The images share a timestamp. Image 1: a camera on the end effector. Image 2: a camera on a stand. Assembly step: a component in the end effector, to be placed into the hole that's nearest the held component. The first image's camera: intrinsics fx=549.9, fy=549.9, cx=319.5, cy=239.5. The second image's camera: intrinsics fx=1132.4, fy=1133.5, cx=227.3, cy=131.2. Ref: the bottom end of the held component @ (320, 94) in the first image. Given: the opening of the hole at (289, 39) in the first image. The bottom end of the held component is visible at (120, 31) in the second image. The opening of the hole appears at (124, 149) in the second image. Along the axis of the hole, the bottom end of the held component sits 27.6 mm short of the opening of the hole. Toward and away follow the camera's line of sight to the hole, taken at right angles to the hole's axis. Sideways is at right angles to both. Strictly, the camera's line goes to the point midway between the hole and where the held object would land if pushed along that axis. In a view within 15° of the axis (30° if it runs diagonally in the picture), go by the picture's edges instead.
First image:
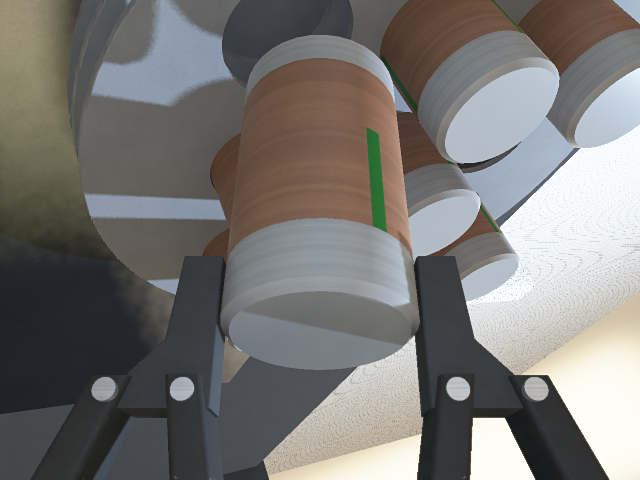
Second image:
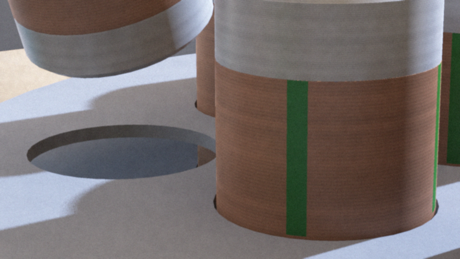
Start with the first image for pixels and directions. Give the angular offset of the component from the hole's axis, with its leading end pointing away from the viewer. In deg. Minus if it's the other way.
9
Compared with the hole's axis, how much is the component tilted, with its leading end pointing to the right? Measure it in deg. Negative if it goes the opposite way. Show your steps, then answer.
Leading end at (320, 94)
50 mm back along its center line: (320, 231)
If it were straight, that would be at (390, 222)
The difference has a component of 64.8 px to the left
At about 4.05 px/mm, that's 64.8 / 4.05 = 16.0 mm
Its tail end leans asin(16.0 / 50) = 19° that way, so its leading end points to the right
Final answer: 19
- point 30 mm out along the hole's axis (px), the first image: (322, 99)
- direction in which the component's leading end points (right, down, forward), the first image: [0.00, -0.82, 0.57]
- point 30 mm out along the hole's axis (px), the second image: (120, 20)
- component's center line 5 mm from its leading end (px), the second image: (115, 11)
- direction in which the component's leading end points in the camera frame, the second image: [0.19, 0.82, 0.54]
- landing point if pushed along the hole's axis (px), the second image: (124, 149)
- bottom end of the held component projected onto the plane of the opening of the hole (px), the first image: (289, 39)
